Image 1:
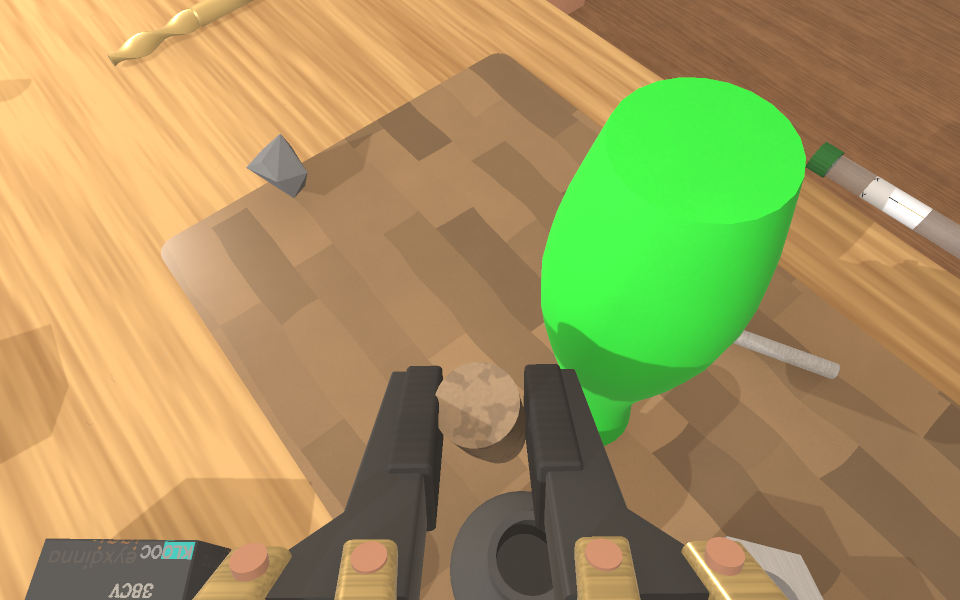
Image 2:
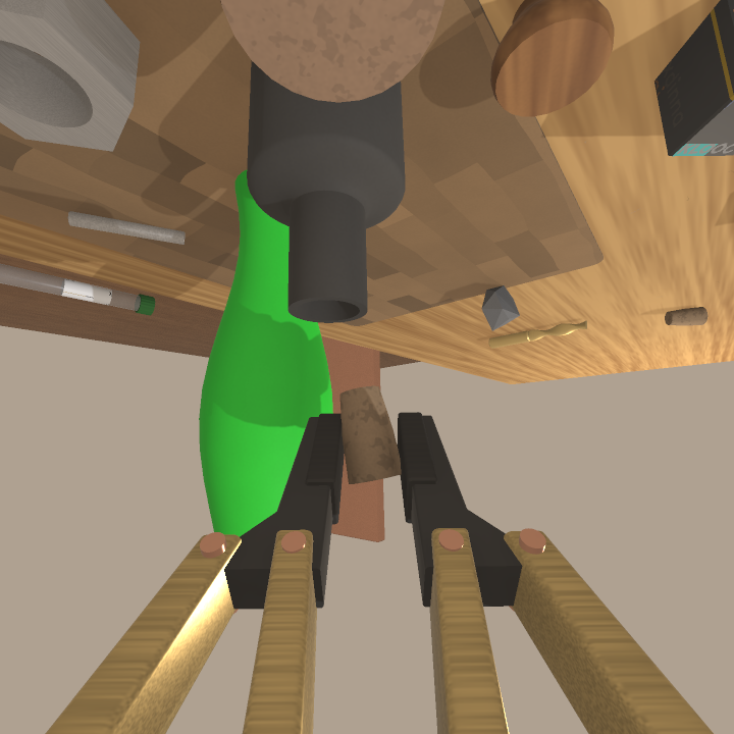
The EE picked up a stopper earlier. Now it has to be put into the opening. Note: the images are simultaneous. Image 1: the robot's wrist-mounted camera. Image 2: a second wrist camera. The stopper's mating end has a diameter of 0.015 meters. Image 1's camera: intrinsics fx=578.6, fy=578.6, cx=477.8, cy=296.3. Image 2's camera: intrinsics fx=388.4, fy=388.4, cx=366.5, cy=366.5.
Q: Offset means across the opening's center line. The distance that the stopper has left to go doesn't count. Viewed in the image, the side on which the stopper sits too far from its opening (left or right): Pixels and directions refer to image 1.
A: Left

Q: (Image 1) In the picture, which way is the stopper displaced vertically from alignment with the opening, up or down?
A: Up

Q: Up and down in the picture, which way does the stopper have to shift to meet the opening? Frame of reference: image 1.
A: Down

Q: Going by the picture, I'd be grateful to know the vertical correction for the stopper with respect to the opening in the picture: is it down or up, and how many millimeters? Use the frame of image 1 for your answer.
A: Down, 23 mm

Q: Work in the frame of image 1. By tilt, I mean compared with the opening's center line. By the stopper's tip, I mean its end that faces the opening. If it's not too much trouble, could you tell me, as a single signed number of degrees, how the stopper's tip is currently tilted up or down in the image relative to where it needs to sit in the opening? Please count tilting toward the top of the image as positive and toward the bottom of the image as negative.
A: +3°

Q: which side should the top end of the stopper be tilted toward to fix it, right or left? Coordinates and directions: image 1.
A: right
